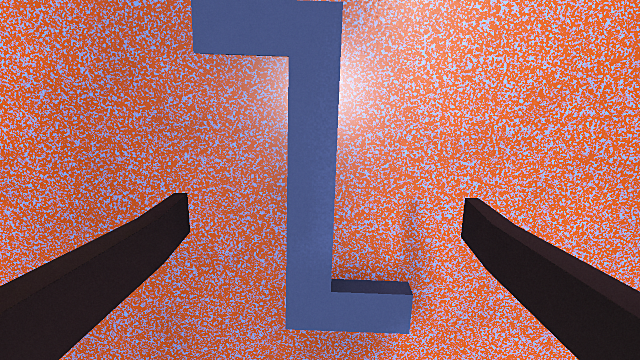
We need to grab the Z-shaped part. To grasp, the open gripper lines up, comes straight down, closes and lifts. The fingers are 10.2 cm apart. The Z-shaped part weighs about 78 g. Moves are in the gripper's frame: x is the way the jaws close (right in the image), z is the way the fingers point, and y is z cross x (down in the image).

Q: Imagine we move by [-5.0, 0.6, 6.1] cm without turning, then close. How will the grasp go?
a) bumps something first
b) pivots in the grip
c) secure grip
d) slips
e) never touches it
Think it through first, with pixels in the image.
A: Open fingertips: [130, 183] and [327, 186]
Their height above the table: 0.6 cm
Way in: a finger hits the Z-shaped part at [327, 176].
Answer: a
